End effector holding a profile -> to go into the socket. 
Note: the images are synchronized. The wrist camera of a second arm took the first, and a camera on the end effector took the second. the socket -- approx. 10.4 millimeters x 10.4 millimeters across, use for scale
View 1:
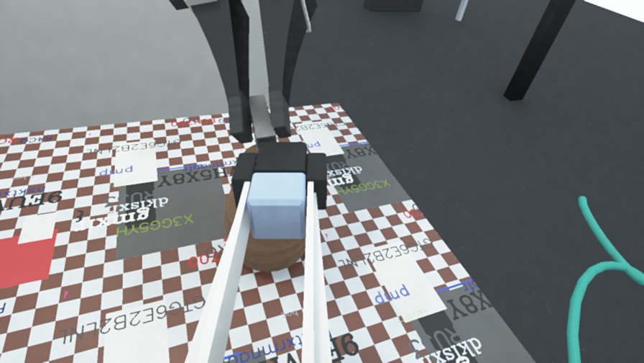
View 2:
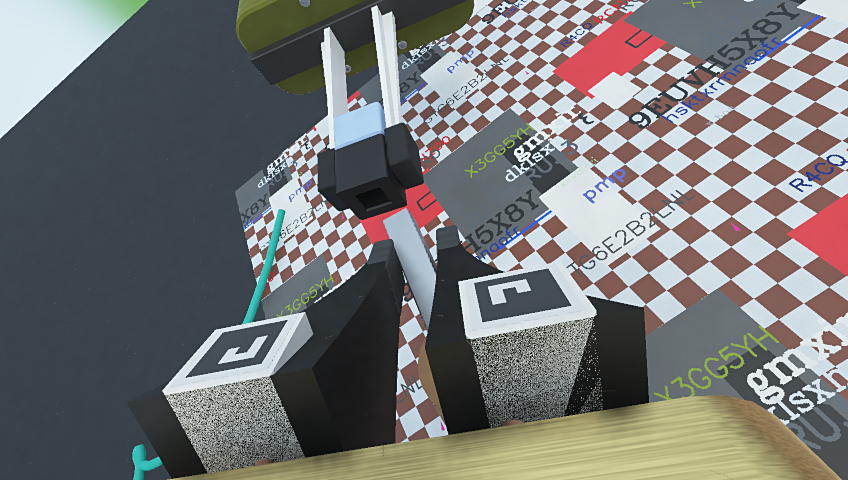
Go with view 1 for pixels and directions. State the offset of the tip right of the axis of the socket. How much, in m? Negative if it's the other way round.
-0.0094
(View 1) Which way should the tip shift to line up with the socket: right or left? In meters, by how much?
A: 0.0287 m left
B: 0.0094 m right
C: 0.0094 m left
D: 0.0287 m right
B
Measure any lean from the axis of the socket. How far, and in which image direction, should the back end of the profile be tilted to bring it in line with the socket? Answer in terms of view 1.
13.8° to the right
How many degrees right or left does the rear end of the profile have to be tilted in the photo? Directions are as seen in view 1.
13.8° right.
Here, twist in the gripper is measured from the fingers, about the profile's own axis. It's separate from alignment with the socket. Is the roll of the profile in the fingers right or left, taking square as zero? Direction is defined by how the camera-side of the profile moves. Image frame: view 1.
Right
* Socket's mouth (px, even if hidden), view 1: (284, 161)
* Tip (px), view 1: (267, 145)
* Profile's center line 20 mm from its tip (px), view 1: (262, 125)
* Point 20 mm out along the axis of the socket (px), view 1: (287, 138)
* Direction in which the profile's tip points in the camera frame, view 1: [0.24, 0.61, -0.76]
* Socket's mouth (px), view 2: (373, 199)
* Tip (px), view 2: (399, 221)
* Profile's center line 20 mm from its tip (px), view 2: (418, 265)
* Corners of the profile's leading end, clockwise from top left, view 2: (382, 221), (406, 207), (416, 221), (392, 234)
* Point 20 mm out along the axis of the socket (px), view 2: (377, 244)
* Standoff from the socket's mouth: 0.0132 m
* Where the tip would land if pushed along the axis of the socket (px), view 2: (395, 191)
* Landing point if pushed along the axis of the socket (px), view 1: (263, 160)
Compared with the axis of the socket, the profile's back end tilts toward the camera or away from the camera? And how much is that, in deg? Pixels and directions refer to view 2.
5.7° toward
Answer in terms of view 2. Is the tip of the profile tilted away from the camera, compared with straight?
Yes
